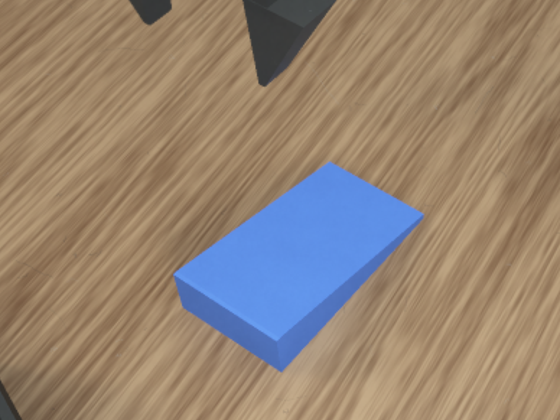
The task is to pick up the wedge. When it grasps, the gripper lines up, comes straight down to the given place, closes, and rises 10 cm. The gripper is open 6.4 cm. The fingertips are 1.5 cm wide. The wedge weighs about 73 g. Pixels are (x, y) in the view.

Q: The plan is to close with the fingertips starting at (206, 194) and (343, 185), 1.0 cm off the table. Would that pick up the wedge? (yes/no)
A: no
